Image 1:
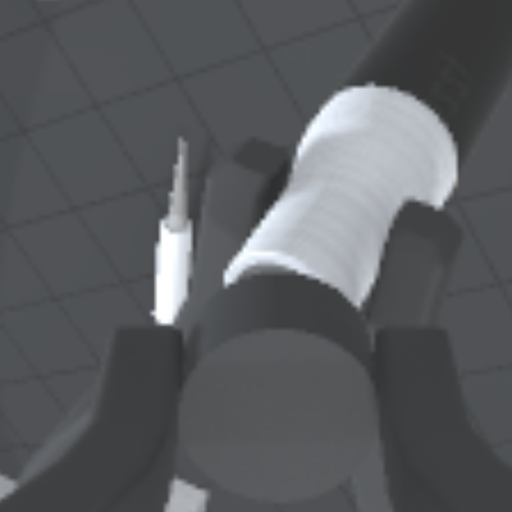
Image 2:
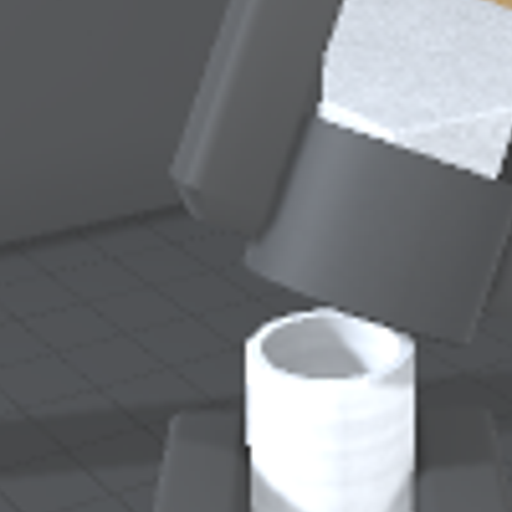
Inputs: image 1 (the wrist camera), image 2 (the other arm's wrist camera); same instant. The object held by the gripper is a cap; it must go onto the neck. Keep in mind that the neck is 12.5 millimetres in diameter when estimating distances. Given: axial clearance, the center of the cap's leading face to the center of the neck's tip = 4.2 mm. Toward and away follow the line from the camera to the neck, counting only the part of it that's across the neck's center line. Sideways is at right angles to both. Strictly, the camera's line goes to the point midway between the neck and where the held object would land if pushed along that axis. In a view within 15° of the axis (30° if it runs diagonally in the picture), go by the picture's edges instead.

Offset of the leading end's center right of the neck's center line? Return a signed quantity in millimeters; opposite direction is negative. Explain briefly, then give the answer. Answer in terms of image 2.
Leading end at (355, 304), neck at (330, 346)
Gap along the axis ≈ 4.2 mm
Pushed straight on, it lands at (356, 356)
Its miss has a component of 25.5 px right
Scale that way ≈ 13.7 px/mm
Offset = 25.5 / 13.7 = 1.9 mm
Answer: 1.9
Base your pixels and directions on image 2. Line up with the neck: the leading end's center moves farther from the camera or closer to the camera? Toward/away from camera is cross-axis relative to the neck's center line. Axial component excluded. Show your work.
Image 2: leading end at (355, 304), neck at (330, 346)
Image 1: leading end at (279, 354), neck at (281, 307)
Let g be the gap along the axis, d the offset away from image 2's camera, and s the offset to the right in image 2
s ≈ 1.9 mm
In image 2 it looks 2.9 mm out along the axis: 0.89 g + 0.46 d = 2.9
In image 1 it looks 3.8 mm out along the axis: 0.72 g - 0.67 d - 0.19 s = 3.8
Solving: g = 4.2 mm, d = -1.7 mm
Answer: Farther
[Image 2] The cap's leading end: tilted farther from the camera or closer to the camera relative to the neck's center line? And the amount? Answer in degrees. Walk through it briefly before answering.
If it were straight, the cap would be seen about 64° from end-on
It's seen about 84° from end-on
Its back end leans 84 - 64 = 20° farther from the camera, so its leading end points closer to the camera
Answer: 20° closer
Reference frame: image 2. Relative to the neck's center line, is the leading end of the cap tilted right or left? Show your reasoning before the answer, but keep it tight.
Leading end at (355, 304)
10 mm back along its center line: (402, 172)
If it were straight, that would be at (354, 173)
The difference has a component of 48.9 px right
At about 14.28 px/mm, that's 48.9 / 14.28 = 3.4 mm
Its back end leans asin(3.4 / 10) = 20° that way, so its leading end points left
Answer: Left
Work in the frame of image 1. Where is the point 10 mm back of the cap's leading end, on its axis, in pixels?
(279, 408)
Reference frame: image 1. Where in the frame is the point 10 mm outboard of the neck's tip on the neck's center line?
(236, 374)
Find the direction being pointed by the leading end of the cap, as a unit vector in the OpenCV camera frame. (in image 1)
[-0.01, -0.32, 0.95]
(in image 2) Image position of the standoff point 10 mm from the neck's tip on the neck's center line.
(328, 220)
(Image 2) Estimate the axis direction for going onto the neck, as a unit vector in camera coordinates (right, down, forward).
[0.02, 0.94, 0.35]
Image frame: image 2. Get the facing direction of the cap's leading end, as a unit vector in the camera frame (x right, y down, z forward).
[-0.33, 0.94, 0.02]
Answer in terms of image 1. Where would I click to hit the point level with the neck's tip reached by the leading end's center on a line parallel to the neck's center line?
(296, 326)
